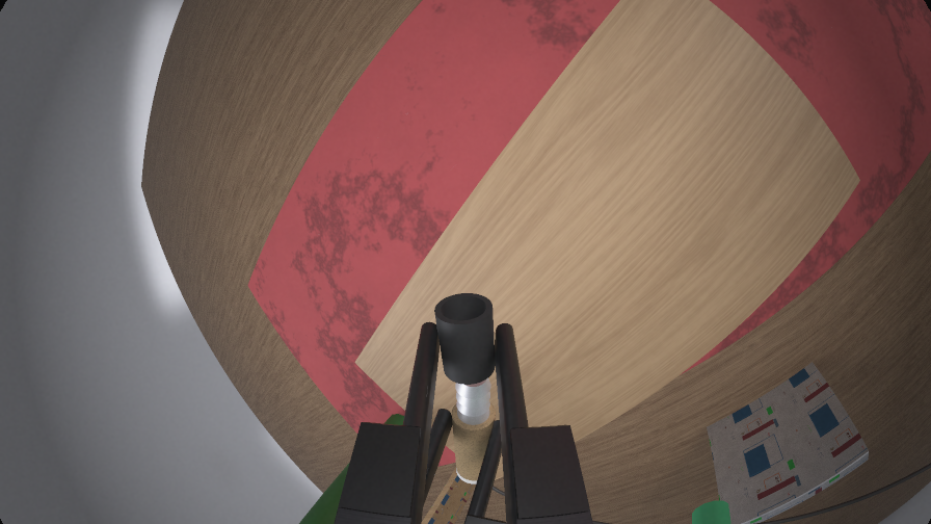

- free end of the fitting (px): (473, 376)
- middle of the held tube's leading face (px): (469, 366)
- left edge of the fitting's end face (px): (458, 376)
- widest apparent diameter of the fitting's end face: 28 px
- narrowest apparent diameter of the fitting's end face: 20 px
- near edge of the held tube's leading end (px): (469, 385)
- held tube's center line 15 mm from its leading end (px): (466, 338)
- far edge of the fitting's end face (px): (472, 366)
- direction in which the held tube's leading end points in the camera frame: [0.08, 0.90, 0.42]
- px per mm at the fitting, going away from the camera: 1.6
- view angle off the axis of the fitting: 44 deg
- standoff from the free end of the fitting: 1.13 cm
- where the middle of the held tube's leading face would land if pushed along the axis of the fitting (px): (469, 385)
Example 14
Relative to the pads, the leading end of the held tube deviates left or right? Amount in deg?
5 deg right
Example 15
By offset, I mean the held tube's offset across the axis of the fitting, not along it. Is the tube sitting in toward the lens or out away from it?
in
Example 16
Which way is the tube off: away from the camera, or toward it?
toward
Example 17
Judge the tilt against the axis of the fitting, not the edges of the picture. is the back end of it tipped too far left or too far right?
left
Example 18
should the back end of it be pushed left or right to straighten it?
right
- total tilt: 4 deg
